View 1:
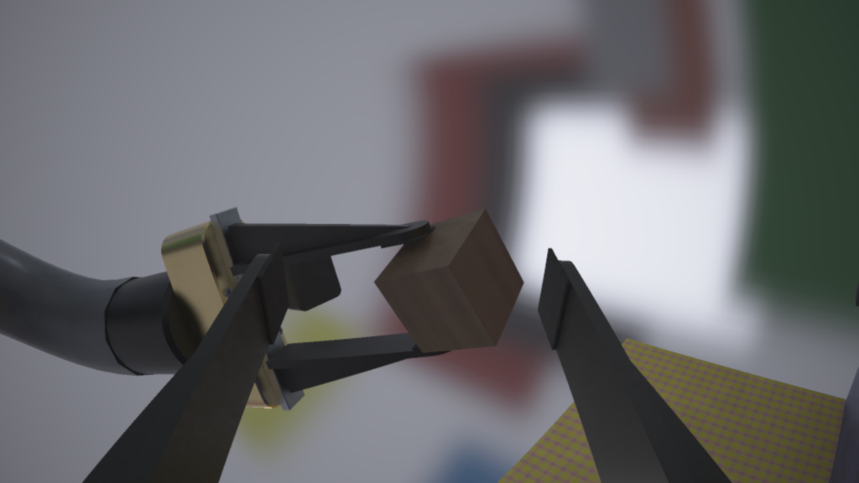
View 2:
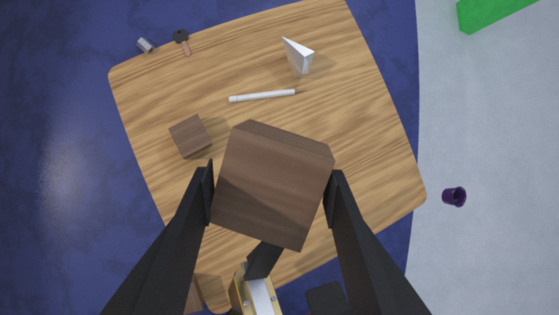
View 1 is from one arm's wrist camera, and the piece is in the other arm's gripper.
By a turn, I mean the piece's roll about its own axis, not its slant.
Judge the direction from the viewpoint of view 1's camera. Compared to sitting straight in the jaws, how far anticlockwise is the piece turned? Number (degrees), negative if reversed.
16
